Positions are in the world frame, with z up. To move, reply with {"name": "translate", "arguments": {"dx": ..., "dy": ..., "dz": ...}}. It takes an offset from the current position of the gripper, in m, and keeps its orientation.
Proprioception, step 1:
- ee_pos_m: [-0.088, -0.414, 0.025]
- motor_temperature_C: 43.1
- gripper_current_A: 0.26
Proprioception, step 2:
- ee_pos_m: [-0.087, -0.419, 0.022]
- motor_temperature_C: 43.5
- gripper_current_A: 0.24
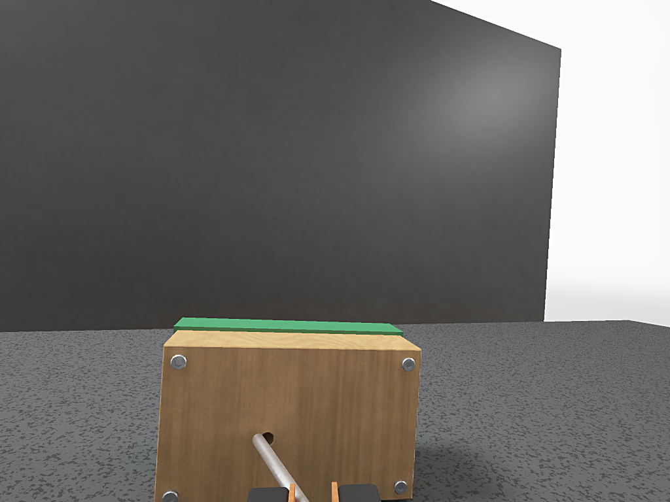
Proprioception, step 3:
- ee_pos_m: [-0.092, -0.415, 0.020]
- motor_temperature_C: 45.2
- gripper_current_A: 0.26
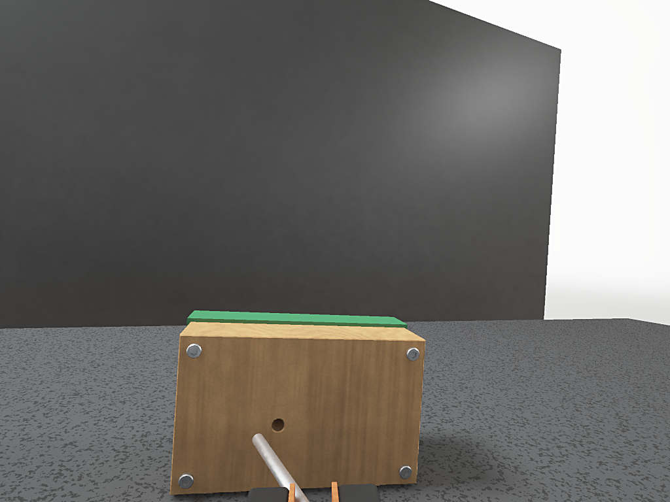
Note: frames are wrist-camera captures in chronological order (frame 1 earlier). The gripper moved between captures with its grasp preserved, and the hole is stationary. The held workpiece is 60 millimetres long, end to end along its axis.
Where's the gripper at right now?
[-0.092, -0.415, 0.020]

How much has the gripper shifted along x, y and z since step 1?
[-0.004, -0.001, -0.005]

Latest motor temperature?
45.2 C
